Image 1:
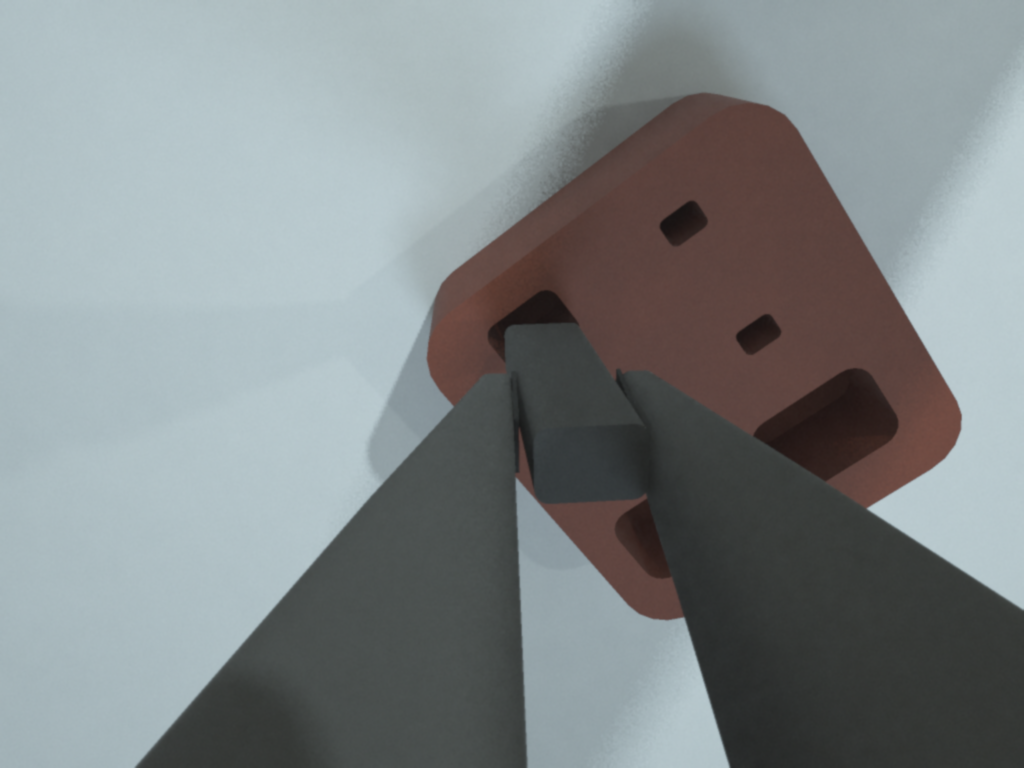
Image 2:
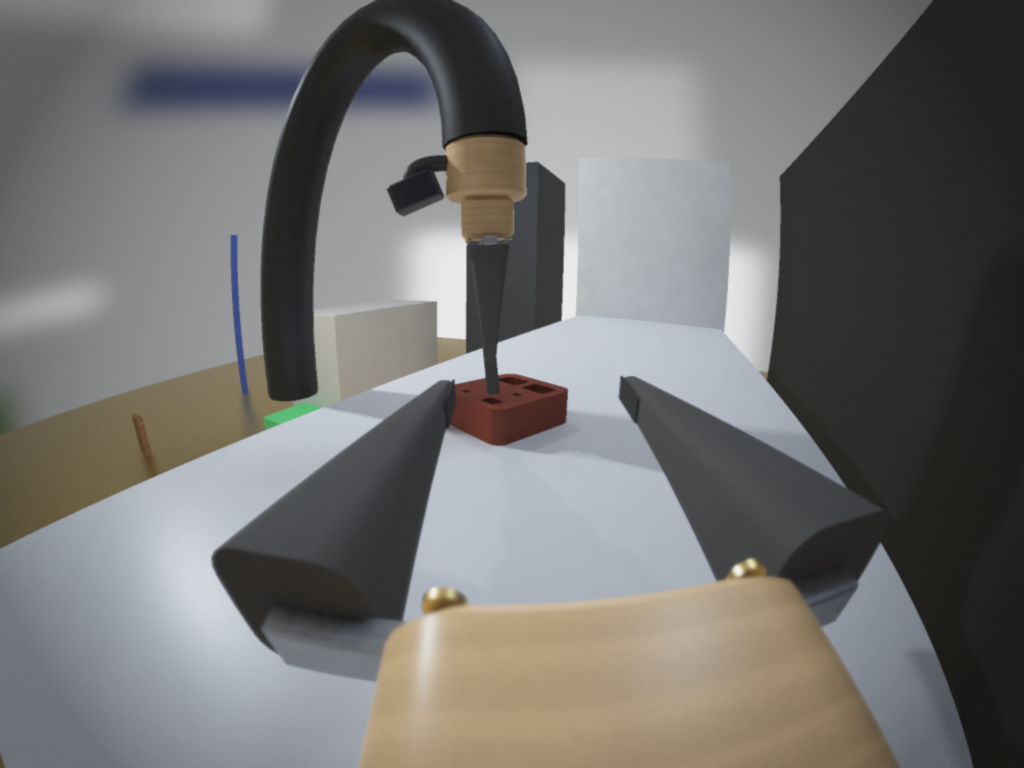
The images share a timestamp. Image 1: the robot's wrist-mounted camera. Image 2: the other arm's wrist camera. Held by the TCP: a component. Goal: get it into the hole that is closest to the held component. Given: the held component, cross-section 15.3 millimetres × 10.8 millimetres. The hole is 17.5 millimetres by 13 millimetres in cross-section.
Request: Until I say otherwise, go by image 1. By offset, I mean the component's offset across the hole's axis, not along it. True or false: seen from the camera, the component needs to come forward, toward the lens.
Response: True
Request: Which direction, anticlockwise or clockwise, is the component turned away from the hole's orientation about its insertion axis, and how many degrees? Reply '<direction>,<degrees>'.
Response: clockwise,36.2
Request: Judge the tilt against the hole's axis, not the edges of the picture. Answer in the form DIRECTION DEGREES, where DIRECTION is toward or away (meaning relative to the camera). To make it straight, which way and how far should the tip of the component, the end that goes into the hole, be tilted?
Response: toward 5.2
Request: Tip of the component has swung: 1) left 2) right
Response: 1
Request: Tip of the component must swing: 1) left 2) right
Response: 2
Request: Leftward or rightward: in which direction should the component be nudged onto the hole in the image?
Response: Leftward
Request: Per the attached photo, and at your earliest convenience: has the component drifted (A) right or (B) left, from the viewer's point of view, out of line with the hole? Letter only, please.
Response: A
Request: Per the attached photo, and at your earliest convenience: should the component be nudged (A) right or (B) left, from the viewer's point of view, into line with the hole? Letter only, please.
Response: B
